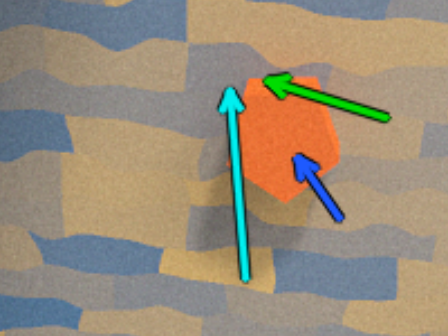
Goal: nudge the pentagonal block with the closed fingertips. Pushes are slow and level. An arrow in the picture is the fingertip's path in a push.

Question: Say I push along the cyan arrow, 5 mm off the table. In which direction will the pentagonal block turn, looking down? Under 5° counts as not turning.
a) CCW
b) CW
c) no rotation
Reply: b
